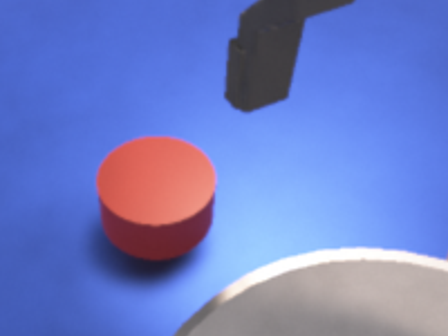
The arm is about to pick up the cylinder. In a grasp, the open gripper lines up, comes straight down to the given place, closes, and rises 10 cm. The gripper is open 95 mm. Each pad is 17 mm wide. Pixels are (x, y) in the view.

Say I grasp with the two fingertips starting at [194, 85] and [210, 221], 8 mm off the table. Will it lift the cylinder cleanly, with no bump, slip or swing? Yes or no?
No
